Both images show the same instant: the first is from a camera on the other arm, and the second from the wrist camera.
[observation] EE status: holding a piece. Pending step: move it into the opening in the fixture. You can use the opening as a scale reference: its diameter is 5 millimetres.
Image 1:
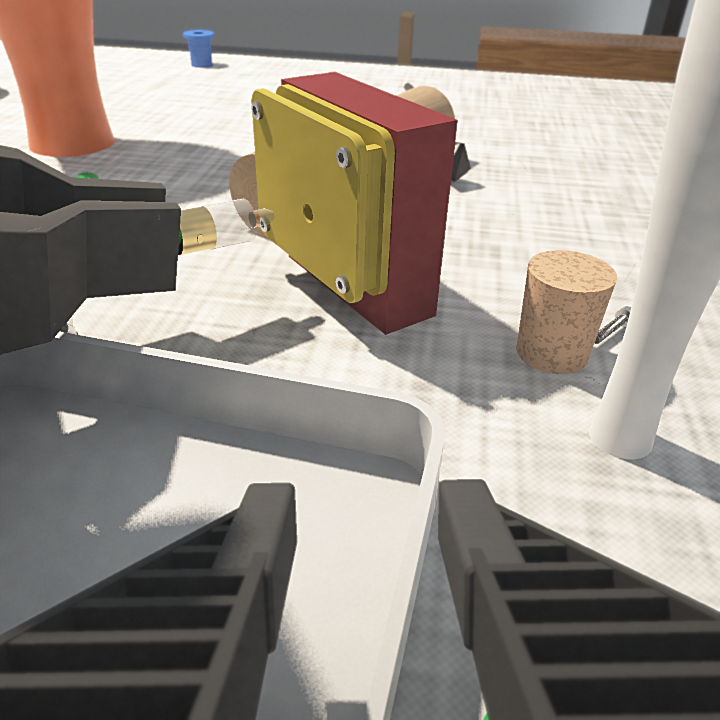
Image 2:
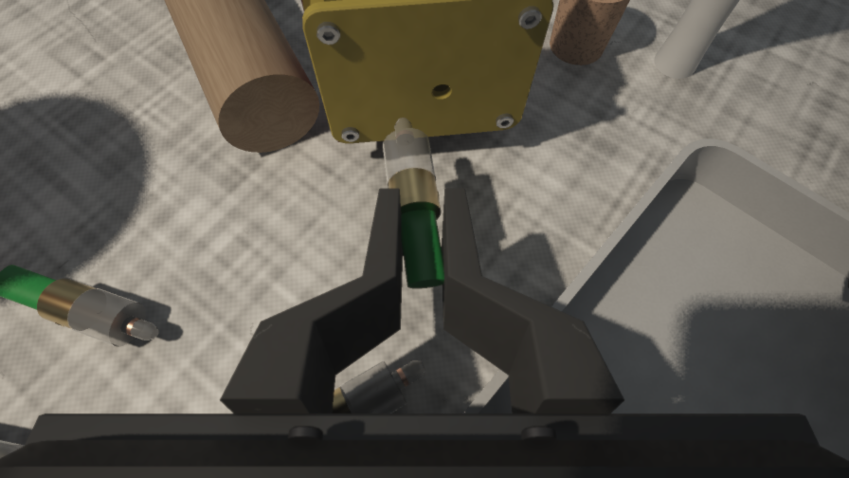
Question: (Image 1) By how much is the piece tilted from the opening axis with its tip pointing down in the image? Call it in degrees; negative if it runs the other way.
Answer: 2.6

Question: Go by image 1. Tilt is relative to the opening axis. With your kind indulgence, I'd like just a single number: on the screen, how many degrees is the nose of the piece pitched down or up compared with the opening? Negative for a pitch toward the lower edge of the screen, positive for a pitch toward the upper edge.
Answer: -2.6°

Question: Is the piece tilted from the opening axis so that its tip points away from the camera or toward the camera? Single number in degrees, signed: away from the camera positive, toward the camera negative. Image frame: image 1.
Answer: 2.8

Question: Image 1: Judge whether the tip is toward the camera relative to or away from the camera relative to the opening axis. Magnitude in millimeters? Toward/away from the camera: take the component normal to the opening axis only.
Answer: 11.6 mm away

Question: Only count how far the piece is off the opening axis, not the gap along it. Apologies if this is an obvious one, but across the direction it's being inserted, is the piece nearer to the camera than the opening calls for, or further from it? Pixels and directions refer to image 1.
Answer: further

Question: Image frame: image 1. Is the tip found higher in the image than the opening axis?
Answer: Yes
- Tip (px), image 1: (272, 215)
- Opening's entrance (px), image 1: (307, 213)
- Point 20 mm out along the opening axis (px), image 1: (243, 229)
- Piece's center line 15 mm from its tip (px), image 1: (225, 224)
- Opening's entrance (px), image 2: (441, 91)
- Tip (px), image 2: (402, 121)
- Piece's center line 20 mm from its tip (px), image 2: (411, 181)
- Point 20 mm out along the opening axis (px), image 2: (451, 153)
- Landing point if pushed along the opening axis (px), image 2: (400, 105)
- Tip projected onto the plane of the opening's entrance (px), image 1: (288, 211)

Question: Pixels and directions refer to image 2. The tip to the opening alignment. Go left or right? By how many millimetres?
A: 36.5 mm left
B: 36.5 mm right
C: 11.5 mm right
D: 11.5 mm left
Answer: C

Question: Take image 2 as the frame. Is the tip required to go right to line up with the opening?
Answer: Yes

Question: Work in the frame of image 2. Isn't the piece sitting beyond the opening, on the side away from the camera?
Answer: Yes
